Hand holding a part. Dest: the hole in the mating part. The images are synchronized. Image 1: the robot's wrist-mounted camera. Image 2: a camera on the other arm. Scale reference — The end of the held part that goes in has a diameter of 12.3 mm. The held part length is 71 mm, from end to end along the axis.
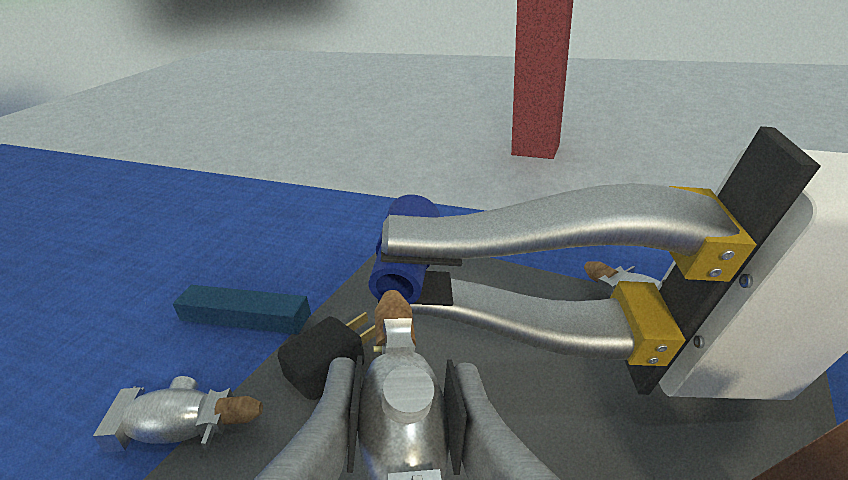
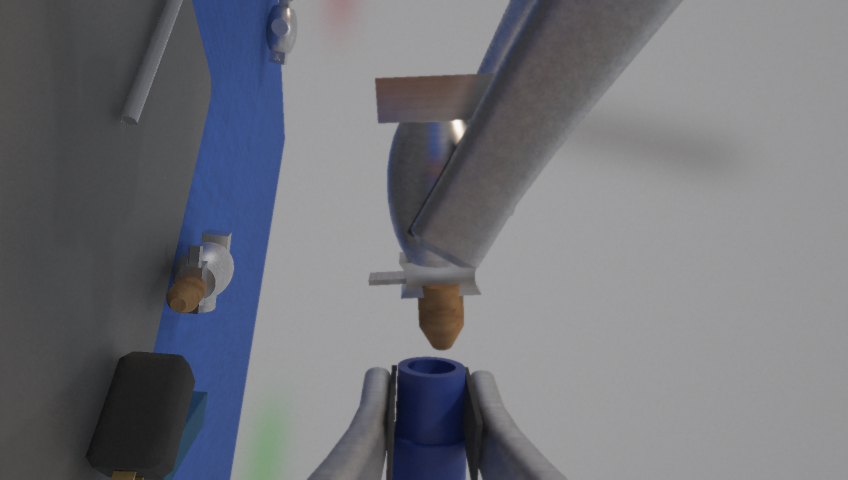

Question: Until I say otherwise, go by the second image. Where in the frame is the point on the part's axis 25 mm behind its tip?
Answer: (439, 260)
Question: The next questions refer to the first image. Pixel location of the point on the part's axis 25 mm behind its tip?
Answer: (397, 361)
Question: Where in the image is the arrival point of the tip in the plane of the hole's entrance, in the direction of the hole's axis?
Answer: (395, 282)
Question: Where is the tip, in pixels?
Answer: (391, 295)
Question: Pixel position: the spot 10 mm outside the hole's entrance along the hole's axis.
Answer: (388, 309)
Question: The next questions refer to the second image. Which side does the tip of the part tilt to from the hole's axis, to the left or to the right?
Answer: Right
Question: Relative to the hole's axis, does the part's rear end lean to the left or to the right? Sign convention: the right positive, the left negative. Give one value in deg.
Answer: -4
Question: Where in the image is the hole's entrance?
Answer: (431, 366)
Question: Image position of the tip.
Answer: (442, 344)
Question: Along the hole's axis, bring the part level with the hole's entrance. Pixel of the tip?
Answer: (441, 366)
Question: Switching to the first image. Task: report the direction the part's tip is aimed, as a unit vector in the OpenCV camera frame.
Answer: [-0.12, -0.72, 0.68]
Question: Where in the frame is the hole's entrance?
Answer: (394, 287)
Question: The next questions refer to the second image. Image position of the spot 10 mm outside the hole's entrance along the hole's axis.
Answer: (433, 330)
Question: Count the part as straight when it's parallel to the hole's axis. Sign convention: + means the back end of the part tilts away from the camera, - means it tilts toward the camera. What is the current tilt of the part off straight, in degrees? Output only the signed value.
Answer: -16
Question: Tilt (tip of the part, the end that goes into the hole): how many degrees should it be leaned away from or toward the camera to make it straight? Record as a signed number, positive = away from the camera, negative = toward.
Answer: -16°
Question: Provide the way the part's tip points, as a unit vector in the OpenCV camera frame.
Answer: [0.04, 0.95, 0.32]
